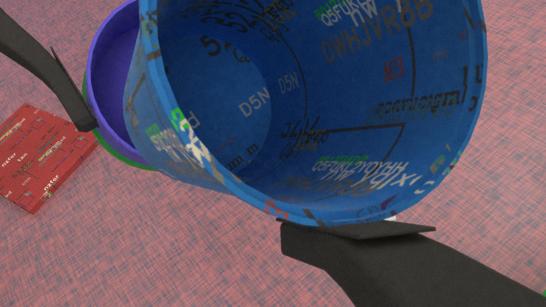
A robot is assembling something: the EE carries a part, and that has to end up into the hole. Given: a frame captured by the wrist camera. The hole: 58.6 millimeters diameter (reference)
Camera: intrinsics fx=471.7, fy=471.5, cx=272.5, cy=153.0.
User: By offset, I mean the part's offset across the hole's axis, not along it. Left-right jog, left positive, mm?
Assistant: 7.3 mm
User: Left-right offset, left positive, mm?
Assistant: -7.3 mm
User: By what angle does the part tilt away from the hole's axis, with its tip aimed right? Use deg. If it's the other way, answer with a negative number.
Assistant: -0.7
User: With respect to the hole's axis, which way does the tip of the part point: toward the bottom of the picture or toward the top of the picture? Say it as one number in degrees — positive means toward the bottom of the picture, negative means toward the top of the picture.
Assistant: 0.1
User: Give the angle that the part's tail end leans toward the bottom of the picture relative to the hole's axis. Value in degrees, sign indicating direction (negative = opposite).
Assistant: -0.1
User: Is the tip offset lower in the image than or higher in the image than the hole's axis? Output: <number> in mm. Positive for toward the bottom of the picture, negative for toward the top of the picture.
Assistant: 10.4
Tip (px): [202, 108]
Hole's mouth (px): [181, 77]
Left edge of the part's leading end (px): [122, 103]
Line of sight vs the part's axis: 16.1°
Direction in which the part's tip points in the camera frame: [-0.38, 0.05, 0.92]
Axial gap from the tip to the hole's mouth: 0.5 mm
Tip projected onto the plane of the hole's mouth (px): [202, 108]
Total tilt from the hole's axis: 0.7°
